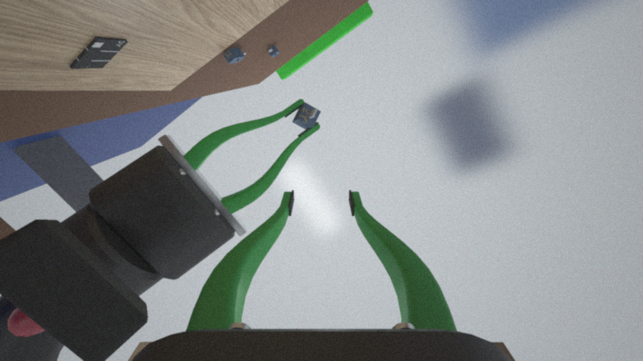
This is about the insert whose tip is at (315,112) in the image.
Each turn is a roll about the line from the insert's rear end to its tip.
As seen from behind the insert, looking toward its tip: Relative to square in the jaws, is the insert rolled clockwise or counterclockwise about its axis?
clockwise
